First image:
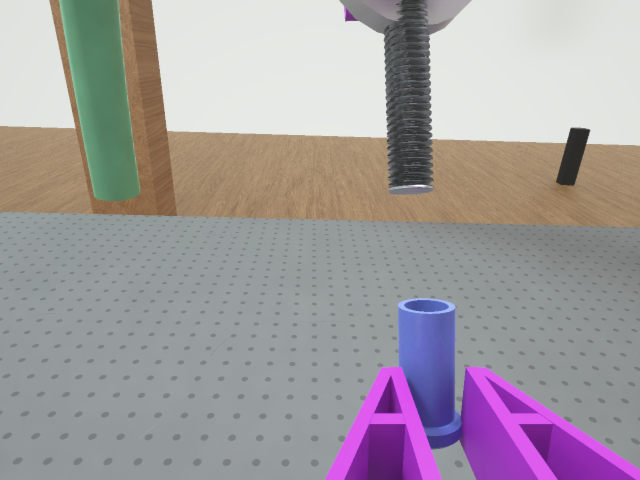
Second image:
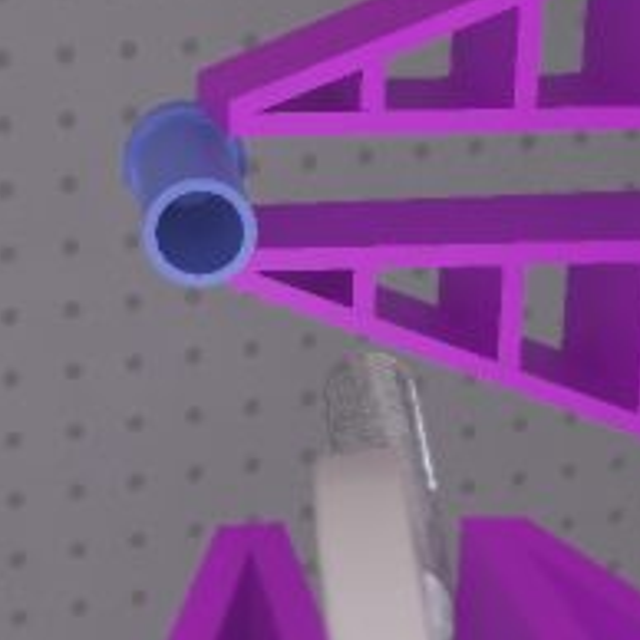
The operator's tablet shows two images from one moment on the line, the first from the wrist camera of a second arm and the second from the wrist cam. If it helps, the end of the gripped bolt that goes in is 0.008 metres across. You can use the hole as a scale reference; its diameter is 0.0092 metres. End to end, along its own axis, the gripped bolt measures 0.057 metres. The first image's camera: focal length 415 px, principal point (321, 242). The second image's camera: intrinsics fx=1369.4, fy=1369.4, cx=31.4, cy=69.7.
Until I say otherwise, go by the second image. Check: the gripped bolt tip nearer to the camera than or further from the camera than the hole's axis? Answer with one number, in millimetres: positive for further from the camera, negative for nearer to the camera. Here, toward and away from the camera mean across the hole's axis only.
+9.7
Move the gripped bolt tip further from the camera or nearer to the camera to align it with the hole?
nearer
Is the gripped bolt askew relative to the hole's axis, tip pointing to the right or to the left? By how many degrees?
7° right
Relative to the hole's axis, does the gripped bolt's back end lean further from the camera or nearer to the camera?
nearer
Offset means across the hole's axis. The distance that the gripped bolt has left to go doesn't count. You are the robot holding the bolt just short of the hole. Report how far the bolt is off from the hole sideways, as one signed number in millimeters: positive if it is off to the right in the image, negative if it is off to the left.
+10.3 mm
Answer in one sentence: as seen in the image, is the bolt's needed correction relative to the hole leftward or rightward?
Its needed correction is leftward.
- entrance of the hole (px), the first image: (426, 305)
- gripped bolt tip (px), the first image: (410, 191)
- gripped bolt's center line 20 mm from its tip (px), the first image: (407, 77)
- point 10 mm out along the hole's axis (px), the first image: (426, 258)
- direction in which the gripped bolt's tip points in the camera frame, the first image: [0.02, 1.00, -0.02]
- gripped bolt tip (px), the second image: (368, 390)
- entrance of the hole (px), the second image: (199, 233)
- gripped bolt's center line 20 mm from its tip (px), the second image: (382, 509)
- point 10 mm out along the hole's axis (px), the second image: (207, 267)
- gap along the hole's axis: 24.0 mm
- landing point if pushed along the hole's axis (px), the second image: (323, 287)
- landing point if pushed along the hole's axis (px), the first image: (411, 326)
